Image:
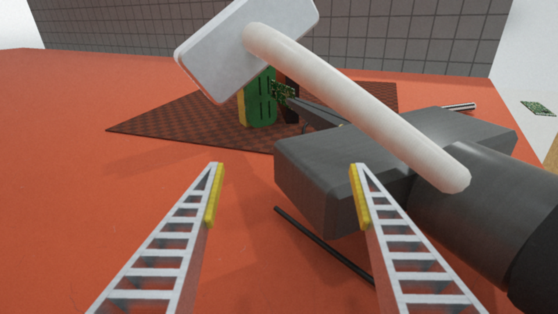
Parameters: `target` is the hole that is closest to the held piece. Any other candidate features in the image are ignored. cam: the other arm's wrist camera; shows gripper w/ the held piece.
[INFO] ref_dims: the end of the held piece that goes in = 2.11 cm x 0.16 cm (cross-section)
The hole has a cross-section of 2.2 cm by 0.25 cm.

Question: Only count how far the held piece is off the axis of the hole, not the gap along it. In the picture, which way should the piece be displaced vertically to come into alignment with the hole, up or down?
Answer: Up
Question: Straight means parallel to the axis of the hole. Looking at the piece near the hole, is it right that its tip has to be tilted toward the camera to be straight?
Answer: Yes
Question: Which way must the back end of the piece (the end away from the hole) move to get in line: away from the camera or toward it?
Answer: Away from the camera
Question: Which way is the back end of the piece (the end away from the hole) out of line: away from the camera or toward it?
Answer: Toward it
